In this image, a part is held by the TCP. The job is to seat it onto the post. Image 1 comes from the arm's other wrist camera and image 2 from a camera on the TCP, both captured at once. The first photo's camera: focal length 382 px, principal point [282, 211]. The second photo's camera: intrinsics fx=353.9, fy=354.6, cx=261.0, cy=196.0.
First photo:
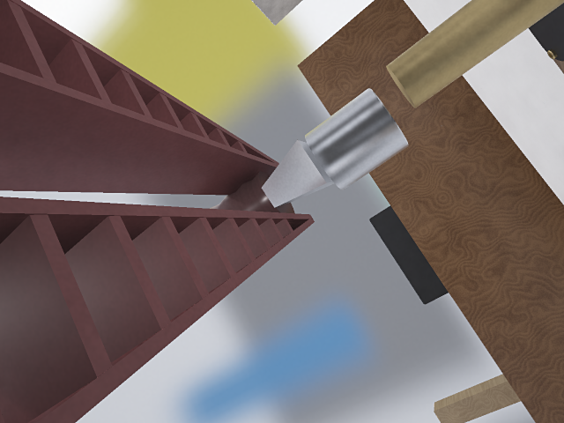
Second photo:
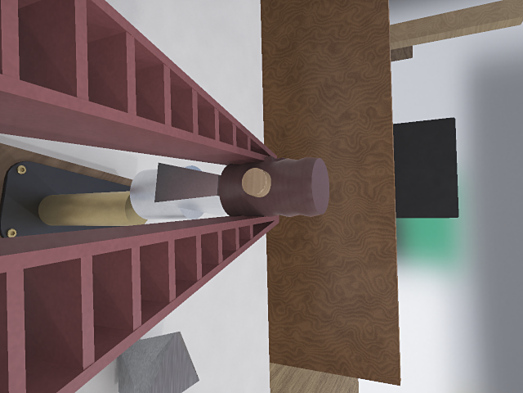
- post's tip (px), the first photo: [400, 87]
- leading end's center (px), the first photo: [389, 117]
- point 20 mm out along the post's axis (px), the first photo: [348, 126]
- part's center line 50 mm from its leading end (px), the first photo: [265, 203]
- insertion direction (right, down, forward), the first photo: [0.77, -0.54, -0.33]
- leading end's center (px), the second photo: [149, 194]
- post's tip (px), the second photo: [138, 208]
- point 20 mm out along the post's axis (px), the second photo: [173, 207]
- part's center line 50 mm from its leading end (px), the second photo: [245, 189]
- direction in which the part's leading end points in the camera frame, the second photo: [-0.89, 0.03, 0.46]
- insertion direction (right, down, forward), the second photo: [-0.91, 0.03, 0.42]
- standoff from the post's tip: 8 mm
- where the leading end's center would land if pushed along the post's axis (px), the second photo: [135, 195]
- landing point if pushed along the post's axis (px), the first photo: [411, 101]

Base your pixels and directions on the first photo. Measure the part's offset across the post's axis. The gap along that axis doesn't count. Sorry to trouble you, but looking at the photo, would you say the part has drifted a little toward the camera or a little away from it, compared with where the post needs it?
toward

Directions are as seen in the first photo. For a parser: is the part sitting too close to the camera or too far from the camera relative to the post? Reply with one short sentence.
It is too close to the camera.

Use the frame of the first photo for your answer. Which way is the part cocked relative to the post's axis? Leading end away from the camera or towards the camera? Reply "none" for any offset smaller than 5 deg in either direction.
none

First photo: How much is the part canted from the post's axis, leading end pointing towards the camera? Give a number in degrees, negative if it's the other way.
-2.9

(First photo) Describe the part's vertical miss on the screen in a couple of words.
Too far down

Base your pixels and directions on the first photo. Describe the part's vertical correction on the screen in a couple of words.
Move it up

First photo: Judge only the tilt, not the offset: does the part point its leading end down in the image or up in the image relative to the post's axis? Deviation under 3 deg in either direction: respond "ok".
ok

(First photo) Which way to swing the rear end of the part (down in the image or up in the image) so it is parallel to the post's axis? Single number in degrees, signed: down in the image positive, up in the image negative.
0.7

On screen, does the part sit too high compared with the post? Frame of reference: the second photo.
Yes

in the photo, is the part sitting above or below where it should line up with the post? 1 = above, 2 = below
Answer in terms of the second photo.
1
